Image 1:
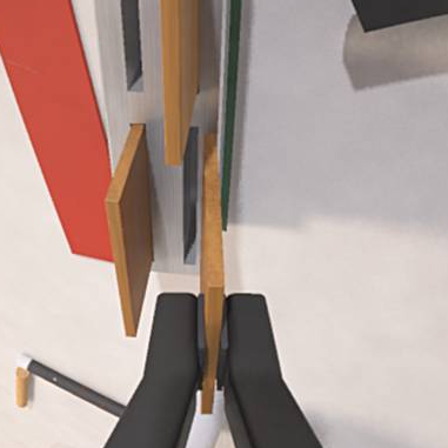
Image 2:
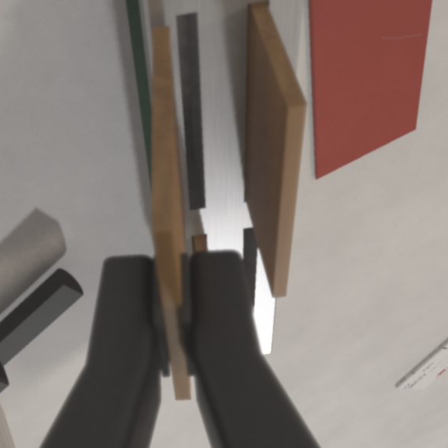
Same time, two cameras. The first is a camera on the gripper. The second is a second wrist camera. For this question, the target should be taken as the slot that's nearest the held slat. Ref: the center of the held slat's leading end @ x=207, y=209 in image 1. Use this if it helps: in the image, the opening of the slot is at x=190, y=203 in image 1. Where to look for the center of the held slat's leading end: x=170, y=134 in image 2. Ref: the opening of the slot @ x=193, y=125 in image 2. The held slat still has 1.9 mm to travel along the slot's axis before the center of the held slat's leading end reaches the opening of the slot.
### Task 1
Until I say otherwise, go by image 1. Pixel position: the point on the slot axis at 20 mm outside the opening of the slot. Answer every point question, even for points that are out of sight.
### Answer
x=181, y=252
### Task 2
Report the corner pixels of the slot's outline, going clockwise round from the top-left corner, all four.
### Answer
x=182, y=125, x=198, y=126, x=195, y=265, x=183, y=264
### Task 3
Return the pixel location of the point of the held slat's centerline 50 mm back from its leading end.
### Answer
x=210, y=357
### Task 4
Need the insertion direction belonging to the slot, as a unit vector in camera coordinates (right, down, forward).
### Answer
[0.13, -0.81, 0.58]
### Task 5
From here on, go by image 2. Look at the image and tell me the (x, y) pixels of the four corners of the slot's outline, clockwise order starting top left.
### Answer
x=175, y=15, x=197, y=11, x=206, y=208, x=189, y=210
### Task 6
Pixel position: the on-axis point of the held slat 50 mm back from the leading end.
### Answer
x=174, y=325
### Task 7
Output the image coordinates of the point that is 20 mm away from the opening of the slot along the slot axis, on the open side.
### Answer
x=207, y=188
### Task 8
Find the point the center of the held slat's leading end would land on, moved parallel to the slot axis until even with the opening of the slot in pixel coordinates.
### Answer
x=169, y=128
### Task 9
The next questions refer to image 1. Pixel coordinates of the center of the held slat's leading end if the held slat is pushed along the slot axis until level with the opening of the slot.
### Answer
x=207, y=204
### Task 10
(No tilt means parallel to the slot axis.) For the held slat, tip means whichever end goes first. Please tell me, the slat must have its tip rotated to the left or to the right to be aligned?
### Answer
To the right.
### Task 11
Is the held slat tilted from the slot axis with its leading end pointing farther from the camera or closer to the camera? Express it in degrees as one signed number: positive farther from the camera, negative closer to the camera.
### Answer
1
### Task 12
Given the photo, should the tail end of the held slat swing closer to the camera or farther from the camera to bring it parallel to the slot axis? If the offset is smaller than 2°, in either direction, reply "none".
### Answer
none
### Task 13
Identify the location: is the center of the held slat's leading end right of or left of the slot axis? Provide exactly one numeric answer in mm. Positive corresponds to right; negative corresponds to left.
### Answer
5
